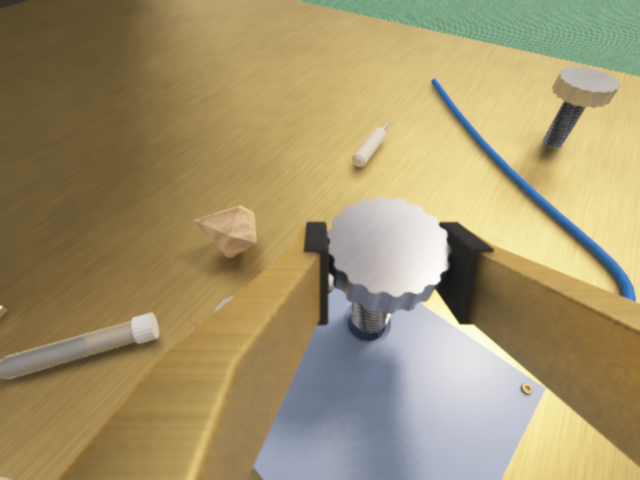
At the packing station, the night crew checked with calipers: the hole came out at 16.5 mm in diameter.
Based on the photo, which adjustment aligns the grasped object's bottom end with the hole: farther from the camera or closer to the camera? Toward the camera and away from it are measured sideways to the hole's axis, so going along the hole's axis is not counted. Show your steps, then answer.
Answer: Tip at [368, 316], hole at [367, 321]
Gap along the axis ≈ 2.9 mm
Pushed straight in, it lands at [368, 319]
Its miss has a component of 2.3 px farther from the camera
Scale that way ≈ 2.07 px/mm
Offset = 2.3 / 2.07 = 1.1 mm
So: closer
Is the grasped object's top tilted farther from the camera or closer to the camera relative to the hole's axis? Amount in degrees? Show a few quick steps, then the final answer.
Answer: Tip at [368, 316]
50 mm back along its center line: [386, 246]
If it were straight, that would be at [385, 240]
The difference has a component of 6.0 px closer to the camera
At about 2.37 px/mm, that's 6.0 / 2.37 = 2.5 mm
Its top leans asin(2.5 / 50) = 3° that way, so its tip points farther from the camera
So: closer, 3 degrees
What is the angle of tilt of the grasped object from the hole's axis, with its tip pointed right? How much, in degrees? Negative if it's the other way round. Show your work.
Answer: Tip at [368, 316]
50 mm back along its center line: [386, 246]
If it were straight, that would be at [385, 240]
The difference has a component of 2.3 px right
At about 3.2 px/mm, that's 2.3 / 3.2 = 0.7 mm
Its top leans asin(0.7 / 50) = 1° that way, so its tip points left
So: -1
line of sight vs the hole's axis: 29 degrees
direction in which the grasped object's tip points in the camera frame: [0.01, 0.61, 0.79]
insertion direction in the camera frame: [0.01, 0.65, 0.76]
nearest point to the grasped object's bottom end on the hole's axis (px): [367, 318]
